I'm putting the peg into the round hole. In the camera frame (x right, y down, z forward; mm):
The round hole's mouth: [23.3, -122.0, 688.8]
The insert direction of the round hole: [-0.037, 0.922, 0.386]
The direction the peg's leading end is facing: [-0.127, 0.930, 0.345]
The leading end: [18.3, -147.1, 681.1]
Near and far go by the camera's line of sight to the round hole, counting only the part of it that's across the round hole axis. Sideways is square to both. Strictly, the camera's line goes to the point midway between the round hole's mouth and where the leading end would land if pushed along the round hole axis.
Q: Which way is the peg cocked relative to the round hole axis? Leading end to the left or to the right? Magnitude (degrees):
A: 5° left
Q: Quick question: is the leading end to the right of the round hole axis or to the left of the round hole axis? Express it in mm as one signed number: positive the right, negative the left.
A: -6
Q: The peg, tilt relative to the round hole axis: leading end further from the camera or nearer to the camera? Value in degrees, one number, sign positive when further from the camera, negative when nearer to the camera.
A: -3
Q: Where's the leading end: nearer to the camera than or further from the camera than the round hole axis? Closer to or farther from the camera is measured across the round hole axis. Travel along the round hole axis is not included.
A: Further
